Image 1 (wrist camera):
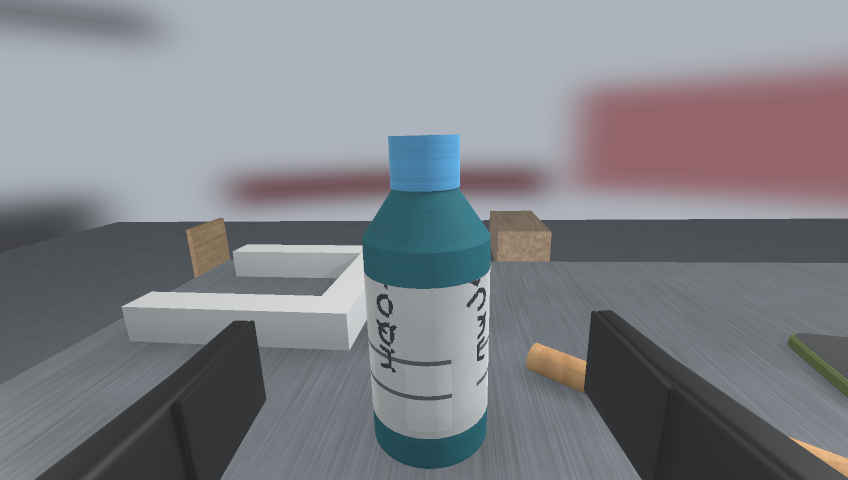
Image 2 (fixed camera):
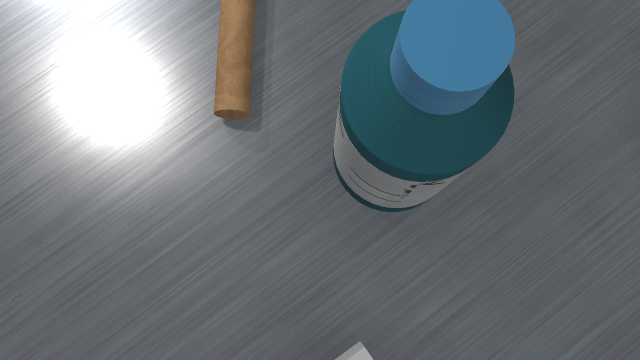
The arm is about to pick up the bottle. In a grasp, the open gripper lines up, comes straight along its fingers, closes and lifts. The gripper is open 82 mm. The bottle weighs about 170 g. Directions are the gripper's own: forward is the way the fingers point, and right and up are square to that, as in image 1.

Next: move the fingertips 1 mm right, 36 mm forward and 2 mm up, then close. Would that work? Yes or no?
No

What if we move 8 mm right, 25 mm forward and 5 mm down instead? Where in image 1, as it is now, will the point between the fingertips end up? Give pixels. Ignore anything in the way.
(449, 324)

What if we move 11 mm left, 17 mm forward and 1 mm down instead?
(386, 329)
